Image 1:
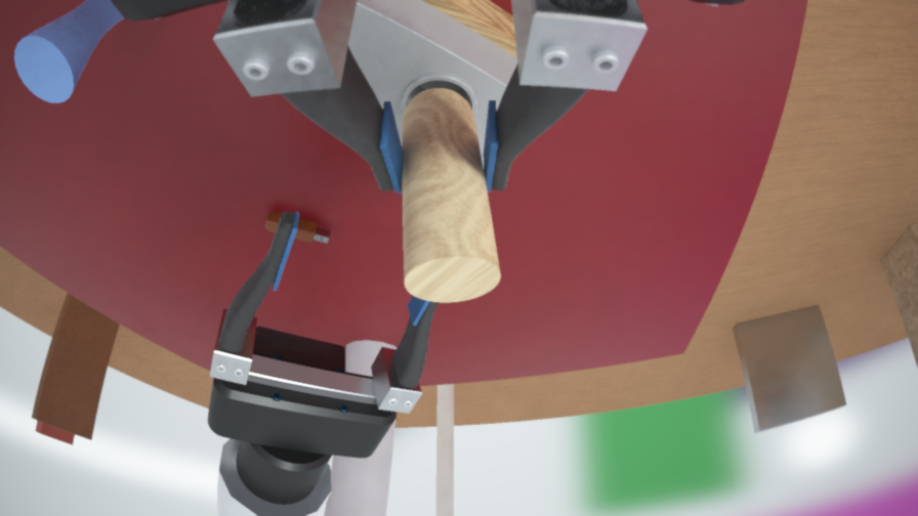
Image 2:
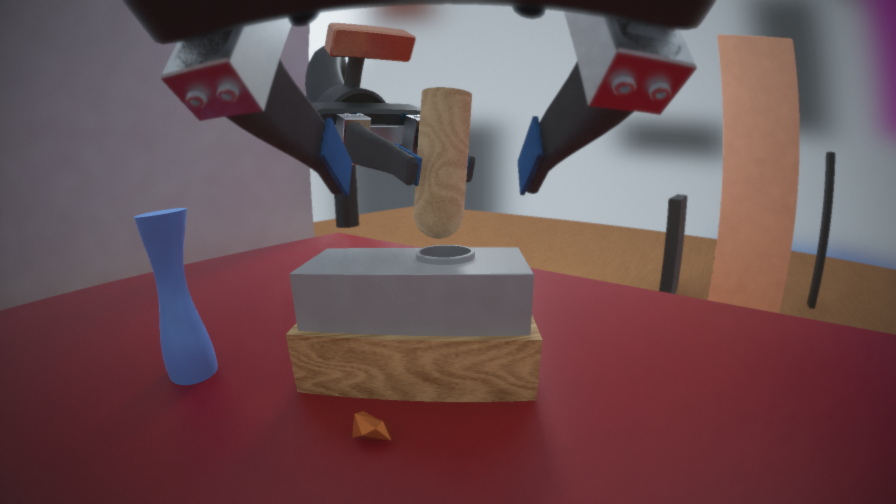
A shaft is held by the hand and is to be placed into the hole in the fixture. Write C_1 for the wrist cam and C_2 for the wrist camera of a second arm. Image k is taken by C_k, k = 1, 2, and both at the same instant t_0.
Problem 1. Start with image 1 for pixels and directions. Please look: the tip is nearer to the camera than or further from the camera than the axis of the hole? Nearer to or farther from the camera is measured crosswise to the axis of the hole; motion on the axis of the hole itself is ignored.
nearer

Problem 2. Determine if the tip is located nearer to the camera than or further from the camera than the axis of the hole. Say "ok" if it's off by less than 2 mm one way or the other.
nearer

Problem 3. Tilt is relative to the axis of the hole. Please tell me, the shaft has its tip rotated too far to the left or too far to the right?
Too far to the left.

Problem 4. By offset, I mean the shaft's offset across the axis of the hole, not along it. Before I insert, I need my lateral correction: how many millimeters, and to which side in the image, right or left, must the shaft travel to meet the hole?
1.0 mm, right

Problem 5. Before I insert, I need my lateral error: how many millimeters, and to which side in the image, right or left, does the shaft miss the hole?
1.0 mm, left

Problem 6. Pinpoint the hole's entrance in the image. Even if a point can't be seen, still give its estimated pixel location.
(439, 107)

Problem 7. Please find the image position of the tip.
(436, 102)

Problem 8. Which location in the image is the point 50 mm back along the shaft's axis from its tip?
(446, 211)

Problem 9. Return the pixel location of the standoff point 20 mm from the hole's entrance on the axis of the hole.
(437, 142)

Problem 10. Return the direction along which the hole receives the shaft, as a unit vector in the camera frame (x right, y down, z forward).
[0.00, -0.85, 0.53]

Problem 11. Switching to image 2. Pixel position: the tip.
(437, 237)

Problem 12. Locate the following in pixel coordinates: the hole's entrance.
(445, 251)

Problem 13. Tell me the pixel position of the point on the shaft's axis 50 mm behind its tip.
(443, 137)

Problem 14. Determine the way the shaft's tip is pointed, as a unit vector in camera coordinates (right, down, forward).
[-0.07, 0.98, 0.20]

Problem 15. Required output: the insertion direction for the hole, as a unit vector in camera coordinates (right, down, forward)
[0.02, 0.97, 0.23]

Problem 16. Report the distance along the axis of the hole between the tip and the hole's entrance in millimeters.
5.5 mm

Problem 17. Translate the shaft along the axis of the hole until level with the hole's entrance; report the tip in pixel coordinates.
(437, 248)

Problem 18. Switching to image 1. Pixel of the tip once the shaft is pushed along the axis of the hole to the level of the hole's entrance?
(437, 93)

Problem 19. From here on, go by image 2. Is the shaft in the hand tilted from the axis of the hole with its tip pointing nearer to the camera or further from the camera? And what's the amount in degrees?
nearer, 2°

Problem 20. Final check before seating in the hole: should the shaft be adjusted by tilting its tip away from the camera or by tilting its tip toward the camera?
It should be adjusted by tilting its tip 2° away from the camera.
